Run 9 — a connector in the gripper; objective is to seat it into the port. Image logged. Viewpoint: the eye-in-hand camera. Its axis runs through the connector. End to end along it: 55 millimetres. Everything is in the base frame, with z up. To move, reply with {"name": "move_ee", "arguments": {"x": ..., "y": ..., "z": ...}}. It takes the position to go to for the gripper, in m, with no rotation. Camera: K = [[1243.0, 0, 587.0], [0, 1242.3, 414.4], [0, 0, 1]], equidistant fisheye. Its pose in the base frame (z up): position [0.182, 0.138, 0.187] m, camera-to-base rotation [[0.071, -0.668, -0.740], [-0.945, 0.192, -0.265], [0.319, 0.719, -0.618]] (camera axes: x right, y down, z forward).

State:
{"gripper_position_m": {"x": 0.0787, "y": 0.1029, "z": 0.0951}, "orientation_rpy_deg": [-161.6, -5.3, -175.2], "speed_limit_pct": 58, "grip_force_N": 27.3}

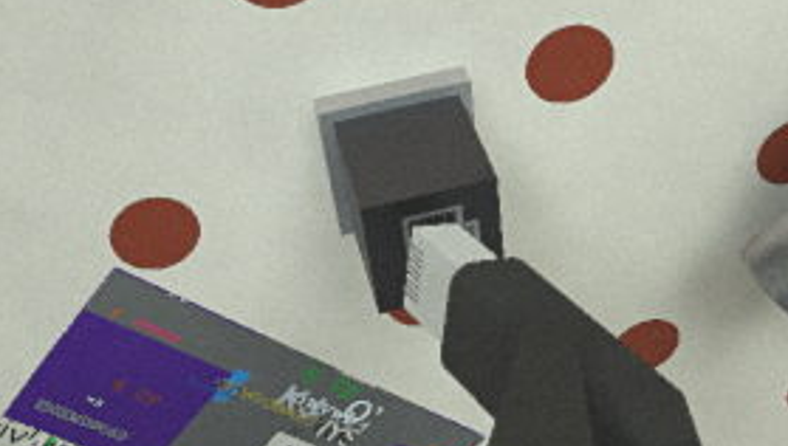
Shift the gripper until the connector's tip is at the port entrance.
{"name": "move_ee", "arguments": {"x": 0.0756, "y": 0.1004, "z": 0.0885}}
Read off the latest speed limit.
58%
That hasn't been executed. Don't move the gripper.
{"name": "move_ee", "arguments": {"x": 0.0787, "y": 0.1029, "z": 0.0951}}
